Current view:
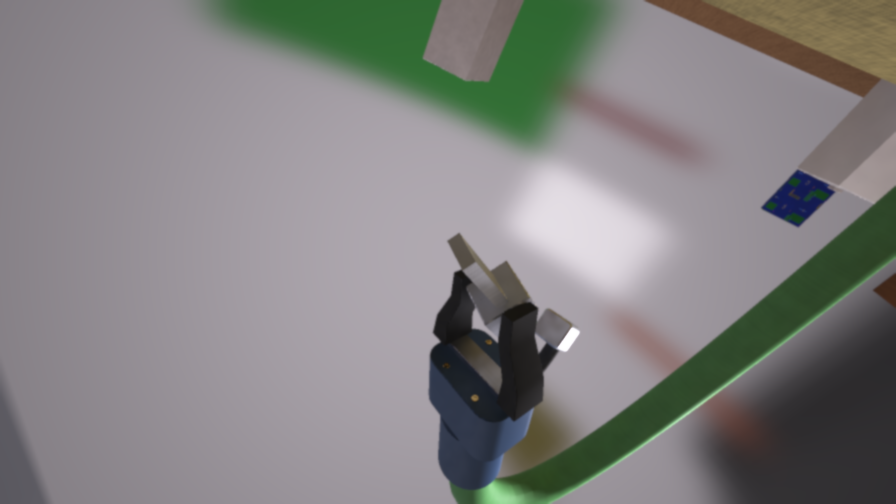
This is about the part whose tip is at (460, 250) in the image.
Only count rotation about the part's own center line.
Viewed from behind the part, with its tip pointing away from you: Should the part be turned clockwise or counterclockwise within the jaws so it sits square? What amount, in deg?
Clockwise, 18.5 degrees
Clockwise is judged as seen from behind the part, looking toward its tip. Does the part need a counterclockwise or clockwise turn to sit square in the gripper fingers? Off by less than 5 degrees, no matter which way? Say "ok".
Clockwise
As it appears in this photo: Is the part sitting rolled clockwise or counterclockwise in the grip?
Clockwise
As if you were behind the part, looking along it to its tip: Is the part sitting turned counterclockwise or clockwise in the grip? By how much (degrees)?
Counterclockwise, 18.5 degrees
